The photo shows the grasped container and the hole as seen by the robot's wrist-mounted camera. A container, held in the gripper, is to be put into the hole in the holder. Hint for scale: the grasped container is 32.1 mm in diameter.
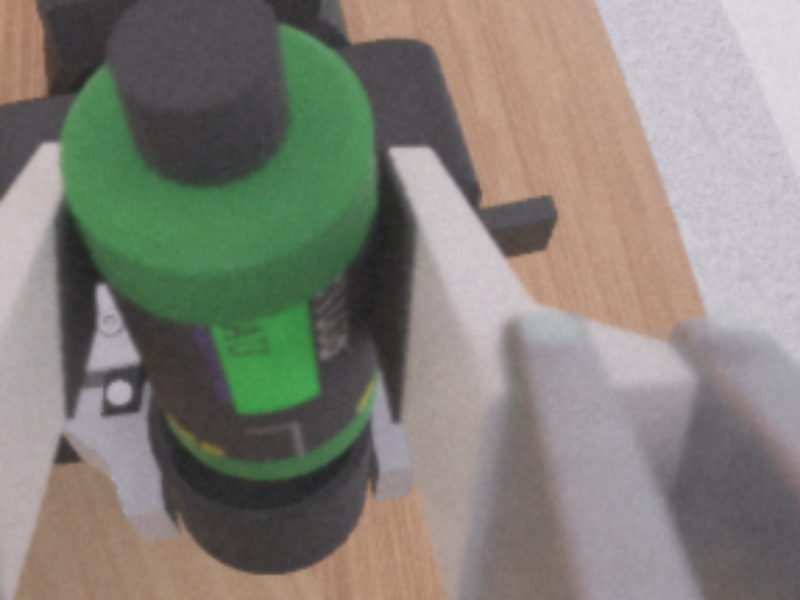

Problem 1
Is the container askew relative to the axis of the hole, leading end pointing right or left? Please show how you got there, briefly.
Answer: Leading end at (270, 382)
50 mm back along its center line: (227, 197)
If it were straight, that would be at (243, 195)
The difference has a component of 15.9 px left
At about 9.18 px/mm, that's 15.9 / 9.18 = 1.7 mm
Its rear end leans asin(1.7 / 50) = 2° that way, so its leading end points right
=> Right
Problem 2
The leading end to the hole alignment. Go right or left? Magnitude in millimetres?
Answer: Left, 2.6 mm
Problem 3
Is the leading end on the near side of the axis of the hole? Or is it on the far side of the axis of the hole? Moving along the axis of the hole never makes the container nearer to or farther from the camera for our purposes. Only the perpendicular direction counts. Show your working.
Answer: Leading end at (270, 382), hole at (258, 415)
Gap along the axis ≈ 20.2 mm
Pushed straight in, it lands at (277, 431)
Its miss has a component of 19.0 px to the near side
Scale that way ≈ 5.52 px/mm
Offset = 19.0 / 5.52 = 3.4 mm
=> Near side
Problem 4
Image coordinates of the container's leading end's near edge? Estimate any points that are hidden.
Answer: (284, 469)
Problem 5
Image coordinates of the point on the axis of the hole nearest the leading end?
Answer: (249, 365)
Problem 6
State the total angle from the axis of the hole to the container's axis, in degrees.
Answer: 2 degrees
